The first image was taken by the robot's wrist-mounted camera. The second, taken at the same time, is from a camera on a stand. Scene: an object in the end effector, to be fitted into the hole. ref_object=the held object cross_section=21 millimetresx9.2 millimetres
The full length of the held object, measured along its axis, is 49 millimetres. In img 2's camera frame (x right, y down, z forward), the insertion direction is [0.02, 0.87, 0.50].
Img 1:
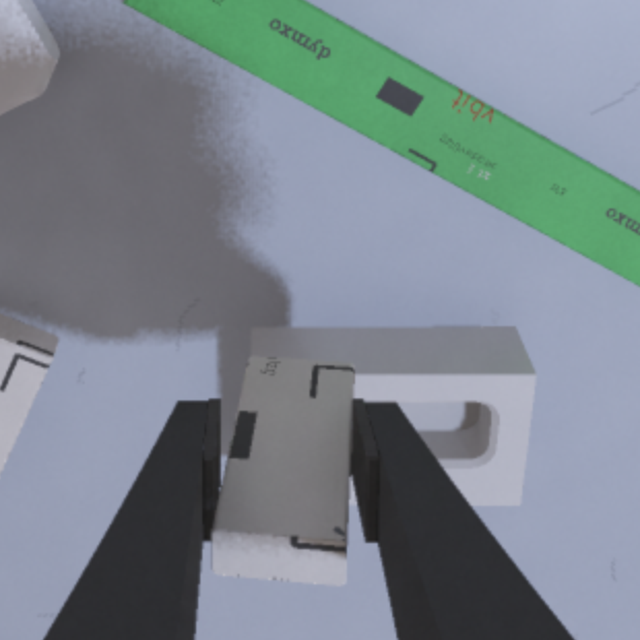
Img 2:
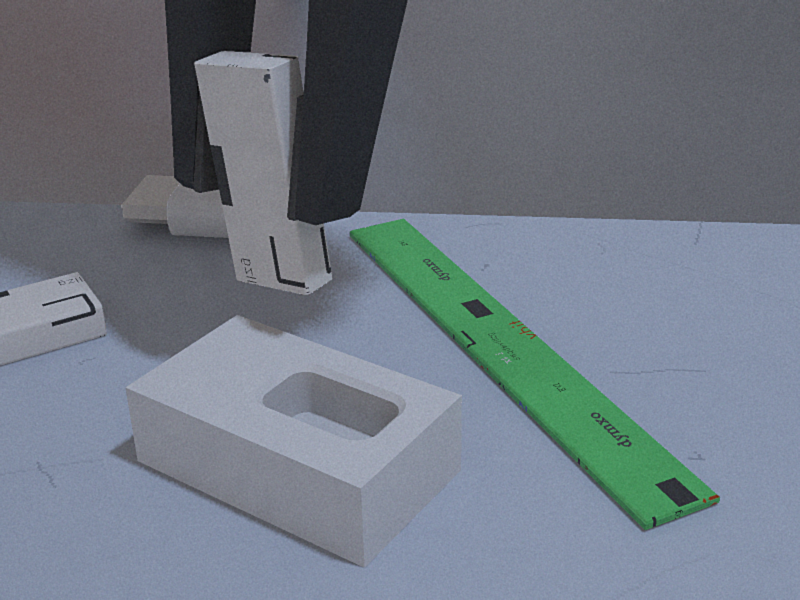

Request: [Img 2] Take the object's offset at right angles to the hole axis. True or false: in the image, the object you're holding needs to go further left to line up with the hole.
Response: False

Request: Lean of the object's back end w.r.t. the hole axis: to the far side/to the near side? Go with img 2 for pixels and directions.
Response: Far side

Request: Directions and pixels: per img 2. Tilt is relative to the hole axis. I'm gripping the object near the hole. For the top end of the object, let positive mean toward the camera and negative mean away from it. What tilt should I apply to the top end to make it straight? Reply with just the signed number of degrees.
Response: 4

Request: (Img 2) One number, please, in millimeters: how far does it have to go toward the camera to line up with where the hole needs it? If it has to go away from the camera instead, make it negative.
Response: +33.7 mm

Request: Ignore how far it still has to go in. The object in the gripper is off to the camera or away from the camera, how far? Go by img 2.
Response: Away from the camera, 33.7 mm.

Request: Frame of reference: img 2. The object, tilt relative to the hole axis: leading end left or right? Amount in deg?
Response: 5 degrees right

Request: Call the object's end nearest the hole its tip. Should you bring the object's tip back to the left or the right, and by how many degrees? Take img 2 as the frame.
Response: The left, 5°

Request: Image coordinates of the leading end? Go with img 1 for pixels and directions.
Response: [301, 378]

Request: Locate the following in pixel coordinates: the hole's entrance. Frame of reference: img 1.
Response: [428, 434]

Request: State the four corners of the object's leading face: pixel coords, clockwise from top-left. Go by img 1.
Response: [248, 355], [355, 362], [353, 401], [248, 394]

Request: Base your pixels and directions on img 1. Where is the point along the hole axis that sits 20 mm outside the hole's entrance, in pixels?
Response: [444, 498]

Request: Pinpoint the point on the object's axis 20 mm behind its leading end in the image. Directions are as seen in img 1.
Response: [293, 441]

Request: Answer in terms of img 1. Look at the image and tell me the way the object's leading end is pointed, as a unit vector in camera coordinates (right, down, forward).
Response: [0.13, -0.41, 0.90]

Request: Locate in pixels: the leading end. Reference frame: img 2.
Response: [284, 279]

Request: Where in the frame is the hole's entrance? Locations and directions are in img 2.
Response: [329, 399]

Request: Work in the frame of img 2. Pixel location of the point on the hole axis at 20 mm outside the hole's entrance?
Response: [324, 312]

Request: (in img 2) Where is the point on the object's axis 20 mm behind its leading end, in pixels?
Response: [269, 194]

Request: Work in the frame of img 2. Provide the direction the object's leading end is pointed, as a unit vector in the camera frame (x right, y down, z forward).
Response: [0.11, 0.89, 0.44]

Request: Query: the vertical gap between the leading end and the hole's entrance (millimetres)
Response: 9.4

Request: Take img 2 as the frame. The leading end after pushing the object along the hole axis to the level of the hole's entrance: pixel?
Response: [287, 316]

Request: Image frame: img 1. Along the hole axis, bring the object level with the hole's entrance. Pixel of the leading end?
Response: [299, 352]
